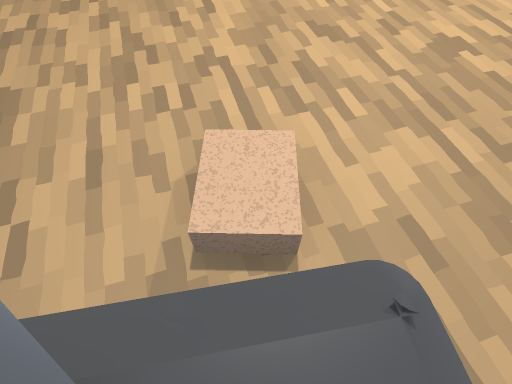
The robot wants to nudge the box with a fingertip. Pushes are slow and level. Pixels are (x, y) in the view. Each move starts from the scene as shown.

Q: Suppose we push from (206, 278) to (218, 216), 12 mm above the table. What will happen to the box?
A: It slides, and turns clockwise by about 5° (seen from above).

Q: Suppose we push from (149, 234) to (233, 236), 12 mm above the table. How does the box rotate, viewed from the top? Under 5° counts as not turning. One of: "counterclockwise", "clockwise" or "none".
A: counterclockwise

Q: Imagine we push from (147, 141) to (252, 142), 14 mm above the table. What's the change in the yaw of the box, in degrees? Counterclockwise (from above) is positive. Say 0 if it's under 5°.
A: -32

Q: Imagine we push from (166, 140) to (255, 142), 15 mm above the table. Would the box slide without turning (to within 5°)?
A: No

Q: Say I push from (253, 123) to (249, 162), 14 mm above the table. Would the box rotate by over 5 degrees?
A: No.

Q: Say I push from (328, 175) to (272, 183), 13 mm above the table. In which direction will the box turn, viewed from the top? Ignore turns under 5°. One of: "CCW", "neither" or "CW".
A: neither
